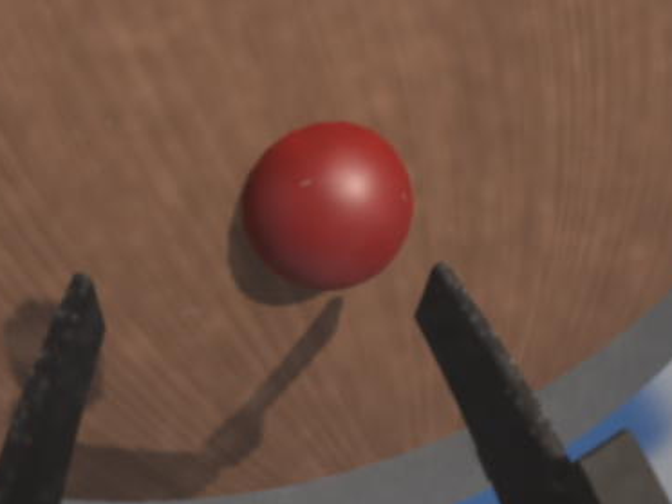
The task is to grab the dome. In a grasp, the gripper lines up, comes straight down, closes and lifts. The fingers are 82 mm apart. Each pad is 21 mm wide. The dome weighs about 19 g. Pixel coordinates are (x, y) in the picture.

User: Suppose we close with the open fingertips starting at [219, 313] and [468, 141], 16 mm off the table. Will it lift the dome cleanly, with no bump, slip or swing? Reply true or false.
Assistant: false
